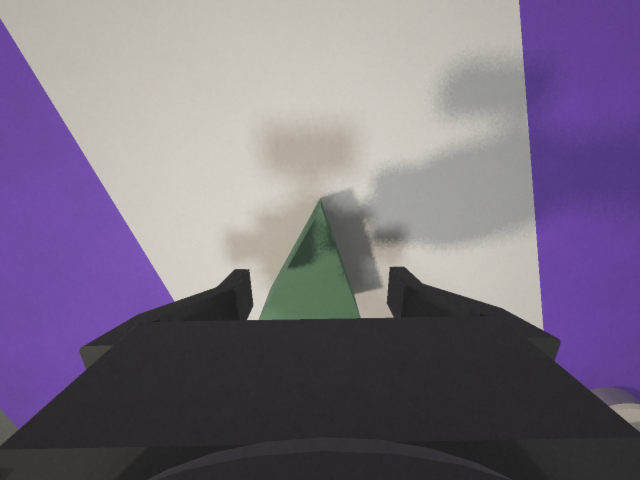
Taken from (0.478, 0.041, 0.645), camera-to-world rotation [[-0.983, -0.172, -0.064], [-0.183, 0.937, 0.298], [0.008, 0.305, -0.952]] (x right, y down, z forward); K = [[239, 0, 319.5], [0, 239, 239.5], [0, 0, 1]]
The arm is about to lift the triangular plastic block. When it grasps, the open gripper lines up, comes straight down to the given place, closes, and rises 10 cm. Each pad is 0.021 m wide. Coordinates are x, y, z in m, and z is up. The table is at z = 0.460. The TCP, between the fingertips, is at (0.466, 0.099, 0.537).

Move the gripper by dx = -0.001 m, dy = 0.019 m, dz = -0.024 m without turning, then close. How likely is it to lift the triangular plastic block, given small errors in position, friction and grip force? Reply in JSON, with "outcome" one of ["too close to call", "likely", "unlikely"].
{"outcome": "unlikely"}
